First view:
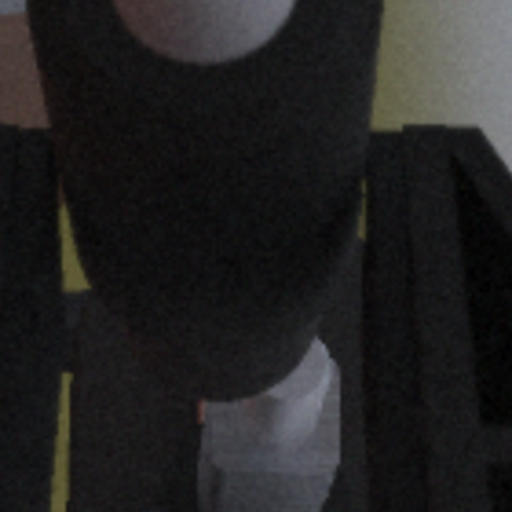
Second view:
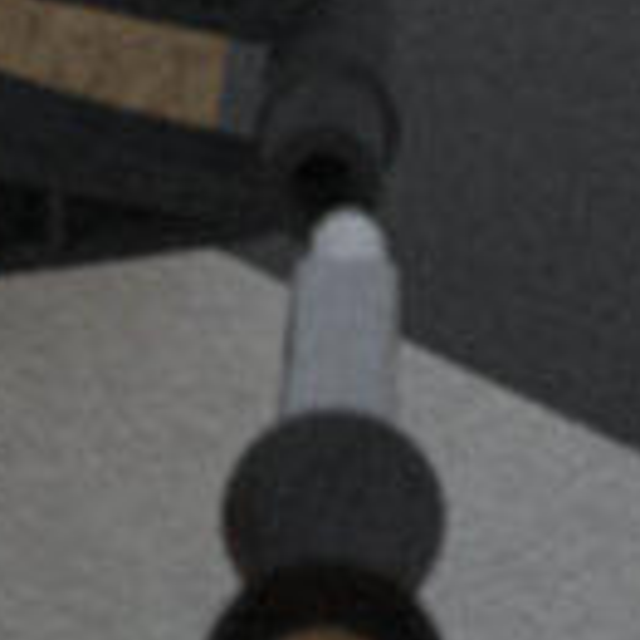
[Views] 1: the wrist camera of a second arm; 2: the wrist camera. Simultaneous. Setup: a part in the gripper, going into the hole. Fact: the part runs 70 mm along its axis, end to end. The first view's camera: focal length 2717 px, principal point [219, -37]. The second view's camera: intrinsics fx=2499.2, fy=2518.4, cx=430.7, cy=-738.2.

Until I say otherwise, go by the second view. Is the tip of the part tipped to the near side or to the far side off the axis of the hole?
near side
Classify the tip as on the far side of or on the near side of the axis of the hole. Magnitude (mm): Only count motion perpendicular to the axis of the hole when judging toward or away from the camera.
near side, 3.8 mm
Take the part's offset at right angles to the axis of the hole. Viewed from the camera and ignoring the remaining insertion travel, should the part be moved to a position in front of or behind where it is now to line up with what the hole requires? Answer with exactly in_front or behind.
behind
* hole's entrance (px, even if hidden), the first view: [219, 303]
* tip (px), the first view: [288, 364]
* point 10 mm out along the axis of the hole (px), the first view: [222, 355]
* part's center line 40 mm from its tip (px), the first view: [251, 508]
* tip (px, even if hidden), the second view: [348, 241]
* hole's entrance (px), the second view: [321, 186]
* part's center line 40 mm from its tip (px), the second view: [332, 539]
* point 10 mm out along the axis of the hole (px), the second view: [316, 231]
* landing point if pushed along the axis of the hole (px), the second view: [354, 142]
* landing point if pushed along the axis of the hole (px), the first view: [292, 251]
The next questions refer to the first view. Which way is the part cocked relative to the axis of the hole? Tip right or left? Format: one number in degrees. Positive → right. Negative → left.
+3.2
